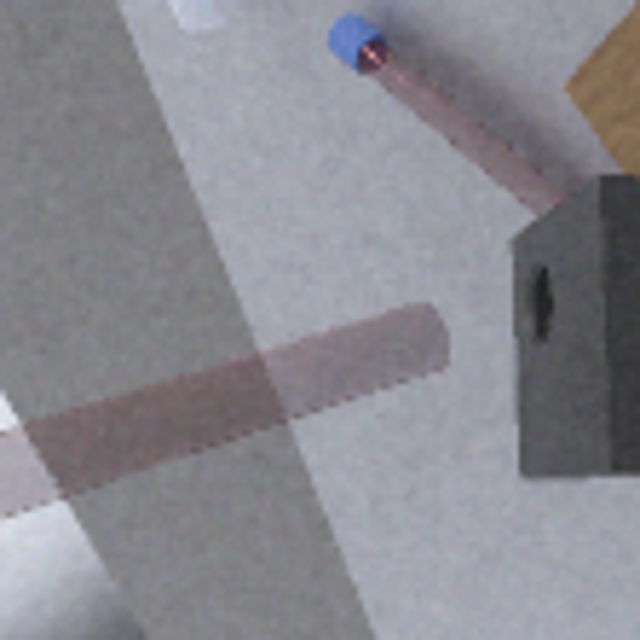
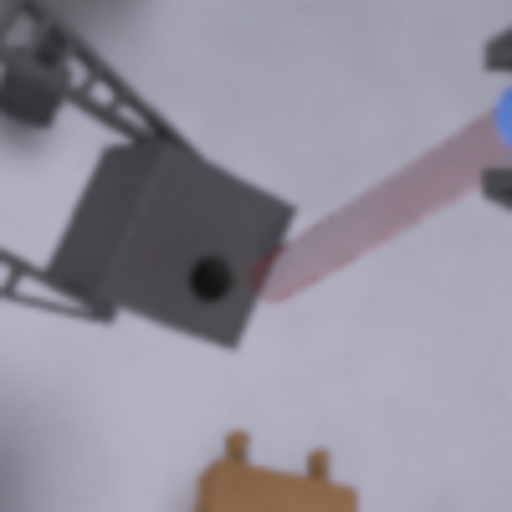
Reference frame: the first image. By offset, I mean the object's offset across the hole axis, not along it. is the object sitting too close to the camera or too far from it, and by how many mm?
too far from the camera, 6 mm
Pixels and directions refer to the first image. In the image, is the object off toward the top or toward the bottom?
Bottom
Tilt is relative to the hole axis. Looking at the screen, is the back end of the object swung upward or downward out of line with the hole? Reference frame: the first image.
downward
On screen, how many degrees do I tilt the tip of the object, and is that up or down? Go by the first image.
17°, down
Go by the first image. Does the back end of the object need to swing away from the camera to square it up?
Yes
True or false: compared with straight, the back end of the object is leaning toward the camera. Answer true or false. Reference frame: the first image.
true
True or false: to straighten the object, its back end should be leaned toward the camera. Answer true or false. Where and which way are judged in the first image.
false
